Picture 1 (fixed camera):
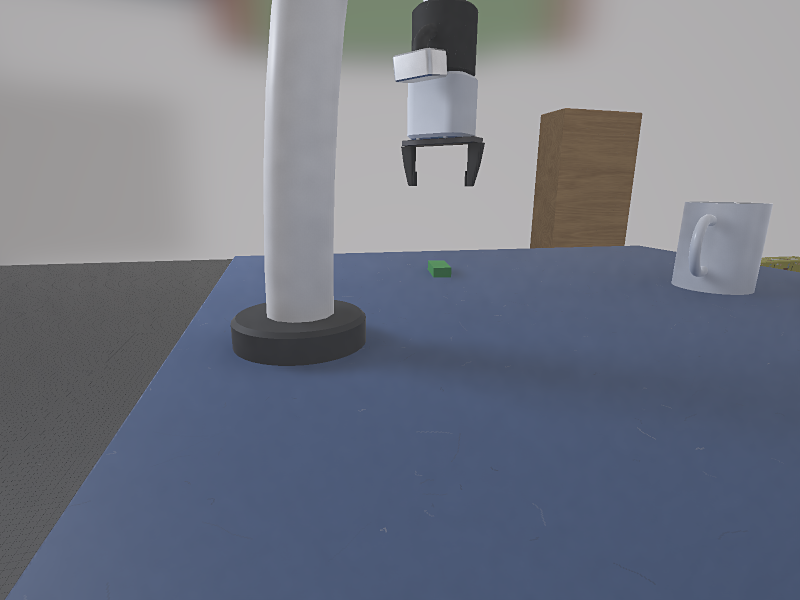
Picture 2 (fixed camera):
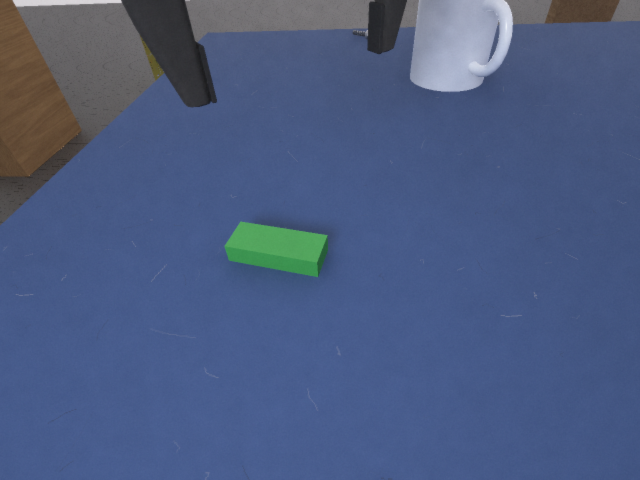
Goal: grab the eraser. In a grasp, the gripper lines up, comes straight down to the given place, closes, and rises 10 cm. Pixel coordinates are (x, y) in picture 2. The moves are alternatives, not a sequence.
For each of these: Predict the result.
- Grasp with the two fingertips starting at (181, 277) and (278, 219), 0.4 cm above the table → A finger catches its edge, and pushes it aside.
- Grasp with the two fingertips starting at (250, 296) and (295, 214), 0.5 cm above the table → It's held firmly, and lifts cleanly.
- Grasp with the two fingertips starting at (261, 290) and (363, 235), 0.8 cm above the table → It slips out as the fingers close.
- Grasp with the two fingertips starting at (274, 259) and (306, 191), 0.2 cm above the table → A finger hits the eraser on the way in.
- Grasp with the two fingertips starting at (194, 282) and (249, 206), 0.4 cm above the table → The fingers miss it, and close on air.
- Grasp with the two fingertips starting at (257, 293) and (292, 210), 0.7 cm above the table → It's held firmly, and lifts cleanly.
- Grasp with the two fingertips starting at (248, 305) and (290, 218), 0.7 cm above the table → It's held firmly, and lifts cleanly.
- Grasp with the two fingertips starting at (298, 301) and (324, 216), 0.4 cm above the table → It's held firmly, and lifts cleanly.
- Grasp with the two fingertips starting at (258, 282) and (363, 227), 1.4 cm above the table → The fingers miss it, and close on air.
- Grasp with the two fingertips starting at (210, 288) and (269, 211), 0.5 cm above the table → It's held firmly, and lifts cleanly.
